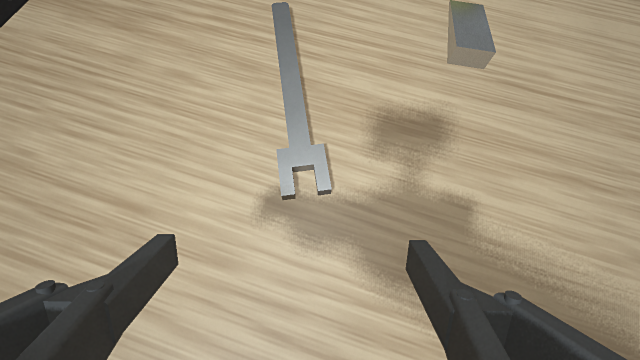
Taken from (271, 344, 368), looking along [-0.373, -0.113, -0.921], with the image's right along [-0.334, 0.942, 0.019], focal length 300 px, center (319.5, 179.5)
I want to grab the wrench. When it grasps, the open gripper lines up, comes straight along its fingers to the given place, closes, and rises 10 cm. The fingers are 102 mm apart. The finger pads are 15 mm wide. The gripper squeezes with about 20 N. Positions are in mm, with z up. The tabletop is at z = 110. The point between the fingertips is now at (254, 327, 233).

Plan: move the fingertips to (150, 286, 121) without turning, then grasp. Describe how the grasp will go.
It swings in the fingers, since they grip too far from its center of mass.

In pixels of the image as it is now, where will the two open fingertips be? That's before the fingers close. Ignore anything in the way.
(244, 149) and (354, 152)

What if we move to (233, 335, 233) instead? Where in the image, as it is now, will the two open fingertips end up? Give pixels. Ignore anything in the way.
(213, 213) and (432, 218)

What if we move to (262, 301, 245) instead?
(95, 243) and (348, 249)

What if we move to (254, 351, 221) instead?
(231, 271) and (448, 276)

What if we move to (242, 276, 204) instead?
(127, 208) and (308, 213)

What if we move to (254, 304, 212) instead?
(154, 241) and (352, 246)

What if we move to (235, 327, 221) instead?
(205, 219) and (408, 224)

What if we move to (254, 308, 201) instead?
(169, 247) and (356, 252)

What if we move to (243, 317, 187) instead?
(202, 240) and (372, 244)
